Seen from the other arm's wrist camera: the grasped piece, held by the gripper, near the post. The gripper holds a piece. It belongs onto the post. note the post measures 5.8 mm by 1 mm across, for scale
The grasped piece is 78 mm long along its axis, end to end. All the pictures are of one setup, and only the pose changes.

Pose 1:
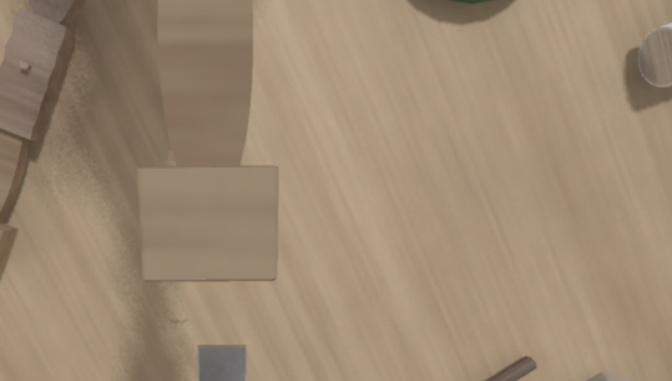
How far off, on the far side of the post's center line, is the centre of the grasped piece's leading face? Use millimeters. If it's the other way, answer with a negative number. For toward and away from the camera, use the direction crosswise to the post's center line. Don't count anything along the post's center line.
1.0
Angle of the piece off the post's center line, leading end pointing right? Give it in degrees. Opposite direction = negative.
0.8
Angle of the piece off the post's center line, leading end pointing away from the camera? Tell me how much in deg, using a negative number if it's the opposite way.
-6.6
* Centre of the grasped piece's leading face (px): [211, 272]
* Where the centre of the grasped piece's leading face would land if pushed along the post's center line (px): [211, 342]

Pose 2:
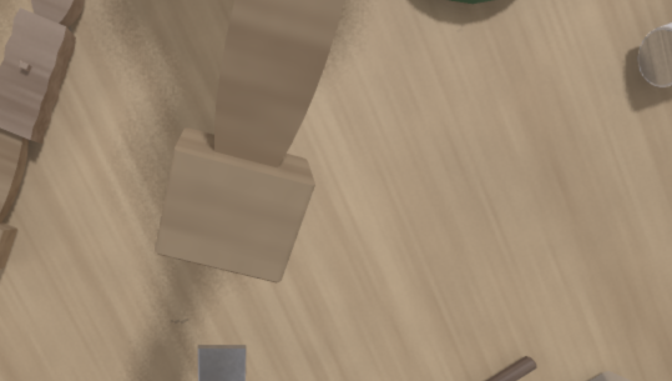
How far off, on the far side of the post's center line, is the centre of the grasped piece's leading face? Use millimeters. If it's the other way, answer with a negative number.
3.3
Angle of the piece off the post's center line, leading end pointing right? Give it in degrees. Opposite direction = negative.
-13.7
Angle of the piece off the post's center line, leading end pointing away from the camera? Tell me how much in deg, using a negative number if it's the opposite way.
10.4
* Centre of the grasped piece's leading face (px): [220, 250]
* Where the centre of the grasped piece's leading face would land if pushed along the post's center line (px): [220, 334]

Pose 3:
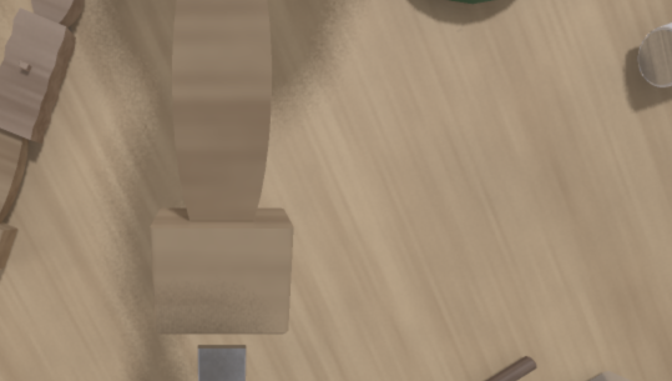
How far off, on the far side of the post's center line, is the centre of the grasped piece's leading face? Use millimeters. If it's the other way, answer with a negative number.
0.0
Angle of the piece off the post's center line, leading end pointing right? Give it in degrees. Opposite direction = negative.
0.0
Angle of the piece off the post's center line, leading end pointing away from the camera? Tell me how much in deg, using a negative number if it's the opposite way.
0.0
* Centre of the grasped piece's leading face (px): [221, 316]
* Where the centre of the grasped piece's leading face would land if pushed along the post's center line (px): [221, 346]

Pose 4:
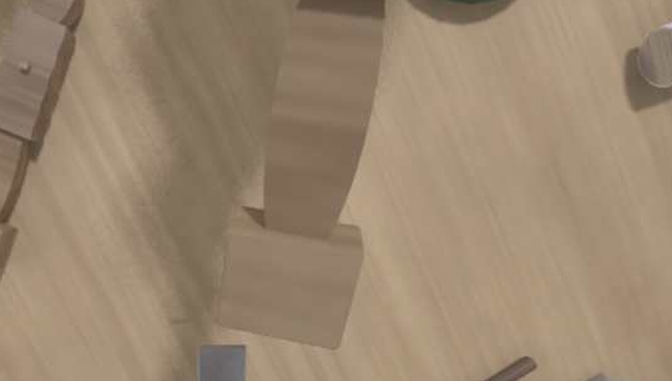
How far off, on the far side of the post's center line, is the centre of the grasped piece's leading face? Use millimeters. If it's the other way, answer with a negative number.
3.3
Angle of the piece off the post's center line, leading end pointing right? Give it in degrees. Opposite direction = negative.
-7.0
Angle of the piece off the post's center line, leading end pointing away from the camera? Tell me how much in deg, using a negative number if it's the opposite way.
6.6
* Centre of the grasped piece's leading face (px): [279, 318]
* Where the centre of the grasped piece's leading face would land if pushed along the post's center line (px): [279, 335]

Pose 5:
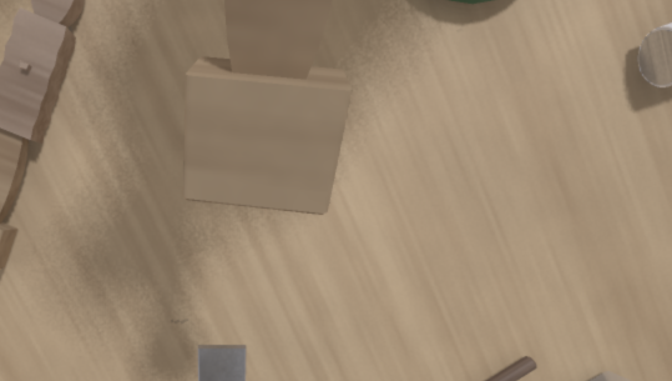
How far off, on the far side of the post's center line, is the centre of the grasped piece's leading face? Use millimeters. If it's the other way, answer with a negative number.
0.1
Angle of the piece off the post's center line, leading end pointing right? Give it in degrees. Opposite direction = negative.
-4.2
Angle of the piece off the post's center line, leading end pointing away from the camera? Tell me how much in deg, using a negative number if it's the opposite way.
13.2
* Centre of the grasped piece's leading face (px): [256, 189]
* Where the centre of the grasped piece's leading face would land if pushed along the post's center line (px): [252, 346]

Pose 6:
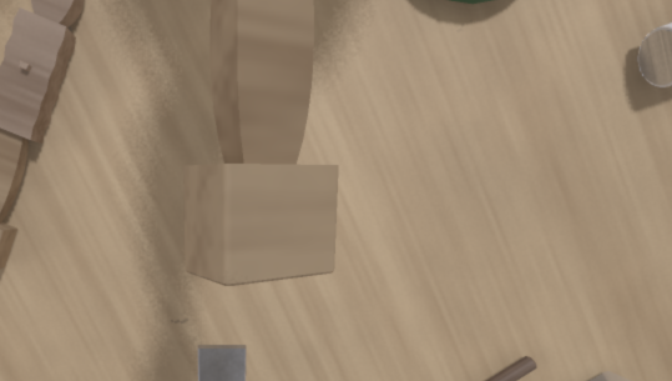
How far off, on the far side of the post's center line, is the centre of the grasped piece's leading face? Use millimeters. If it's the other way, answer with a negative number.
0.2
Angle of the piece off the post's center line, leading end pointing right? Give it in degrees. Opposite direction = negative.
0.5
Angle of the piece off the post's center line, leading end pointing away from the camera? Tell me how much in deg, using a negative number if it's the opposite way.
-8.9
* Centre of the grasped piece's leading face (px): [259, 272]
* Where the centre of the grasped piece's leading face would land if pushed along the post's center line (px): [257, 346]

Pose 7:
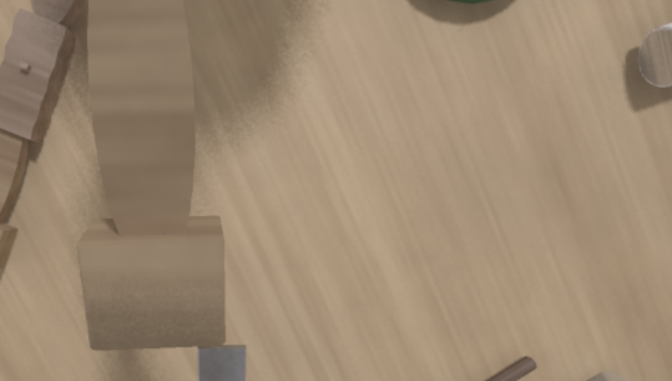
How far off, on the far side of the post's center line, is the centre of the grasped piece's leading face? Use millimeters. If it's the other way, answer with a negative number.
-0.7
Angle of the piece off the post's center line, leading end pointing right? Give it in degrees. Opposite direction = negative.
0.9
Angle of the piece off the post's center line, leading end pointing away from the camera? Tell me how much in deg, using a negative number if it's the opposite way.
2.4
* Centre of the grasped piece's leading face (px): [160, 328]
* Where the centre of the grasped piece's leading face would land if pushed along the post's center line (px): [161, 351]

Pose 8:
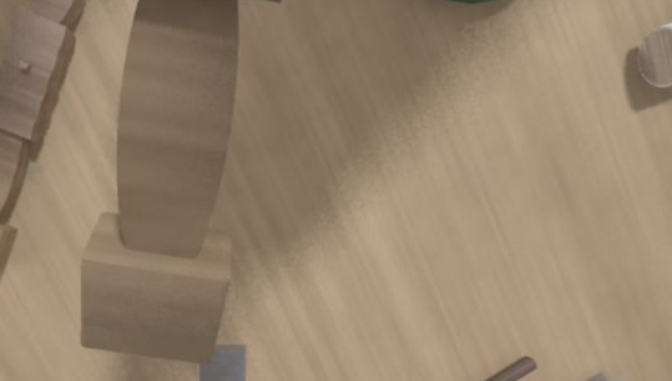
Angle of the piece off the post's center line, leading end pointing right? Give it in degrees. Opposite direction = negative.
-8.6
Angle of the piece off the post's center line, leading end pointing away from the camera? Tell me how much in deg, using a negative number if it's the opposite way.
16.4
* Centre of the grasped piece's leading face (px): [151, 328]
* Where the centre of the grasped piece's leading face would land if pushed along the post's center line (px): [152, 347]
